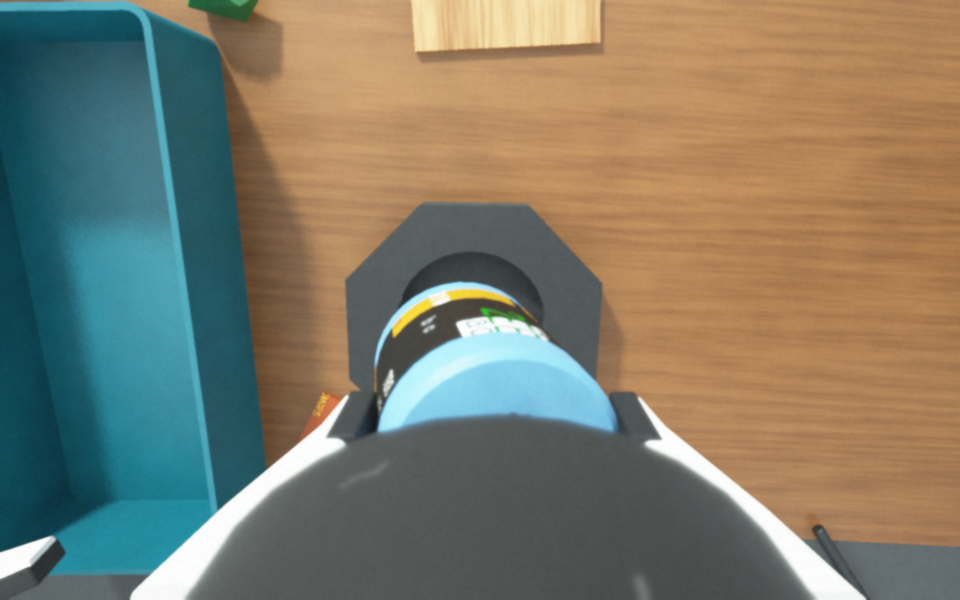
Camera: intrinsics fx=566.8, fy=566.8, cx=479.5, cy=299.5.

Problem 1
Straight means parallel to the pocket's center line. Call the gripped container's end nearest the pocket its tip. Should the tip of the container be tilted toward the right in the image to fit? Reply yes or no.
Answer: yes
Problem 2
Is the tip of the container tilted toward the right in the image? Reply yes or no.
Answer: no
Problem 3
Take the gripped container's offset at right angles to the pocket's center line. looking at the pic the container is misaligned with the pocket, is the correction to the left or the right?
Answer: to the right
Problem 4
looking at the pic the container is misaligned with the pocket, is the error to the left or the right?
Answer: to the left
